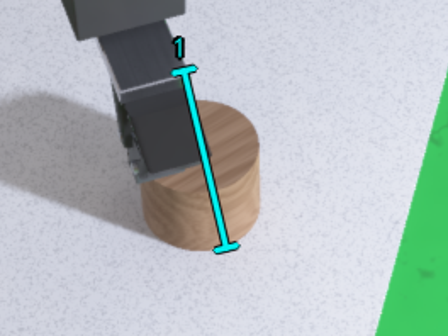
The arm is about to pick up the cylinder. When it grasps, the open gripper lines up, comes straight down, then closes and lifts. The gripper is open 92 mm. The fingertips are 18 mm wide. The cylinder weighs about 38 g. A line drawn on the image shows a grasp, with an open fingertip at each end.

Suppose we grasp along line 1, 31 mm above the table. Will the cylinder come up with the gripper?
Yes
